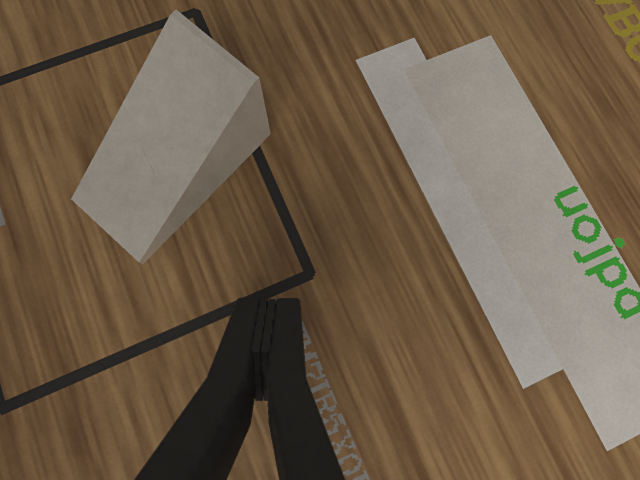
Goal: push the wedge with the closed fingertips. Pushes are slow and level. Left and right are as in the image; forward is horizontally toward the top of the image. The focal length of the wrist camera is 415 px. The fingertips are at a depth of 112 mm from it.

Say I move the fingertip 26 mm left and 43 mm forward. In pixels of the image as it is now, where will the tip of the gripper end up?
[182, 171]

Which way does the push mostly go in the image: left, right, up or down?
up

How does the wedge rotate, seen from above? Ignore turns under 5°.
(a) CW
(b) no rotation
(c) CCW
a
